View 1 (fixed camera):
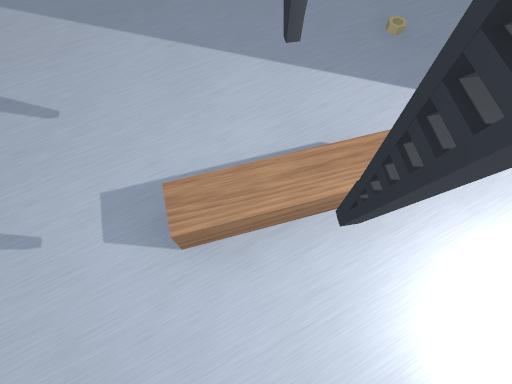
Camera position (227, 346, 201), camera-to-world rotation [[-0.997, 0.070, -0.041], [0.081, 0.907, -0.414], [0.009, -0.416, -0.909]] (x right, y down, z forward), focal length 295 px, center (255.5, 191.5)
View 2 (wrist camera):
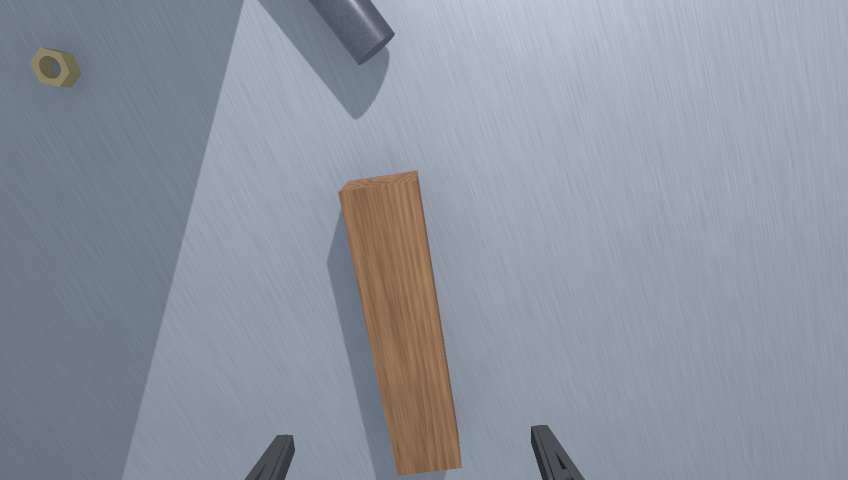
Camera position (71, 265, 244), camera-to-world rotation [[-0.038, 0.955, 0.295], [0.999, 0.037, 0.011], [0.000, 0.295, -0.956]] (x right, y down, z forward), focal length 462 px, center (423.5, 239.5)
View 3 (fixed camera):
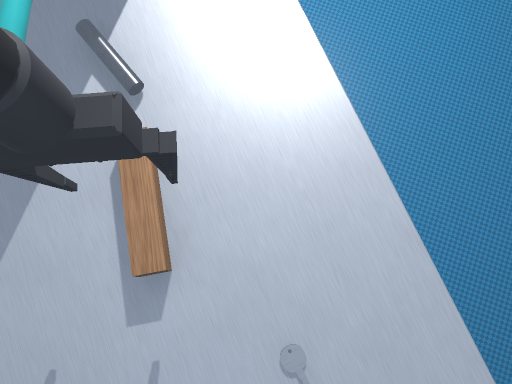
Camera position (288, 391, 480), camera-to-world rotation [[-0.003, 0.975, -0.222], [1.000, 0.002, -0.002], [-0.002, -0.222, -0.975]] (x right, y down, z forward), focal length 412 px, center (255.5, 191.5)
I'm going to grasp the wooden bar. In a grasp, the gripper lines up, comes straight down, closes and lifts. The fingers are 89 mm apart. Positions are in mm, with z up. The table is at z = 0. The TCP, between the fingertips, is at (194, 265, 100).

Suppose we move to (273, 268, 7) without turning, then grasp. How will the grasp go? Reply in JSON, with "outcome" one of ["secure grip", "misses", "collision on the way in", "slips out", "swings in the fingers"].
{"outcome": "secure grip"}
